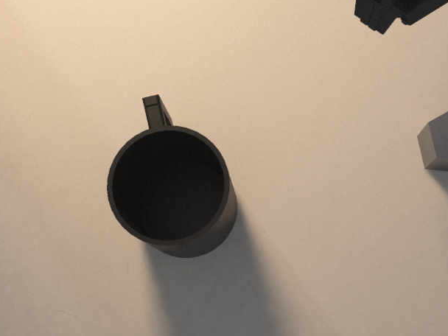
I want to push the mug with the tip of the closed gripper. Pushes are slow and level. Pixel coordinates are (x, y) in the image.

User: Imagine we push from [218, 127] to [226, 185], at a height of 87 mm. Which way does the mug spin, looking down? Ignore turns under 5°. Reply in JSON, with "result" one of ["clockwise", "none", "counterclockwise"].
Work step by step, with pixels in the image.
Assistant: In the image, it goes mostly down.
The center of mass is at [178, 191]. Projected to the push's height, it's at [168, 178].
The push's line passes right of the center of mass.
Pushing down, right of the center of mass, turns it clockwise.
Answer: {"result": "clockwise"}
